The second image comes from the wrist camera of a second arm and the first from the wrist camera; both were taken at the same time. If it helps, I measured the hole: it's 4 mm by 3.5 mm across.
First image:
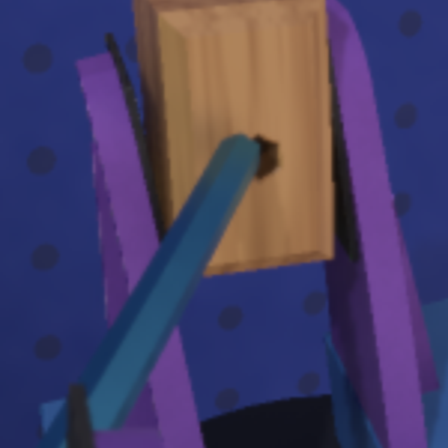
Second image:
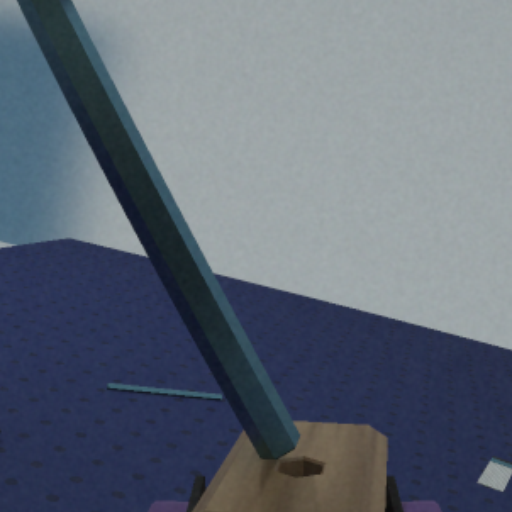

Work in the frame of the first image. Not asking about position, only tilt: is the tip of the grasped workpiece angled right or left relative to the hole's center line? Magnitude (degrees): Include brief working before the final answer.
Tip at [241, 151]
30 mm back along its center line: [120, 367]
If it were straight, that would be at [347, 314]
The difference has a component of 209.1 px left
At about 16.09 px/mm, that's 209.1 / 16.09 = 13.0 mm
Its tail end leans asin(13.0 / 30) = 26° that way, so its tip points right
Answer: 26 degrees right
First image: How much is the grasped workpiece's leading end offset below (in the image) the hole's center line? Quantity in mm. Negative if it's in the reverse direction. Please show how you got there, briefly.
Tip at [241, 151], hole at [258, 159]
Gap along the axis ≈ 0.9 mm
Pushed straight in, it lands at [238, 147]
Its miss has a component of 11.4 px up in the image
Scale that way ≈ 11.5 px/mm
Offset = 11.4 / 11.5 = 1.0 mm
Answer: -1.0
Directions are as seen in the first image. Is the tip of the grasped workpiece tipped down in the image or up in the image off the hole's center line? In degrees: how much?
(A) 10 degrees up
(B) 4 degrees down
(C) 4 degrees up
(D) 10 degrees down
A
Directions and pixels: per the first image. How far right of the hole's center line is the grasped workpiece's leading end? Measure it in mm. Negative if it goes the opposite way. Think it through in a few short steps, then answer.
Tip at [241, 151], hole at [258, 159]
Gap along the axis ≈ 0.9 mm
Pushed straight in, it lands at [238, 147]
Its miss has a component of 21.0 px left
Scale that way ≈ 11.69 px/mm
Offset = 21.0 / 11.69 = 1.8 mm
Answer: -1.8
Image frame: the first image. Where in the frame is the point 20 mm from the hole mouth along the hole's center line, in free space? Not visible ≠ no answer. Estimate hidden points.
[325, 255]
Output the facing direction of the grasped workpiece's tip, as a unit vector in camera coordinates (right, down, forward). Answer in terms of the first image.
[0.42, -0.44, 0.79]
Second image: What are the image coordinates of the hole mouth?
[300, 466]
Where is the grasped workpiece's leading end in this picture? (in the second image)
[281, 449]
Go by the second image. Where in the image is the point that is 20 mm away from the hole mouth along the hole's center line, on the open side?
[304, 208]
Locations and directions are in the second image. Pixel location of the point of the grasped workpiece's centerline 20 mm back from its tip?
[160, 226]
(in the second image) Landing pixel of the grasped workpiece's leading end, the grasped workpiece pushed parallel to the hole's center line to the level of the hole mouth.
[281, 459]
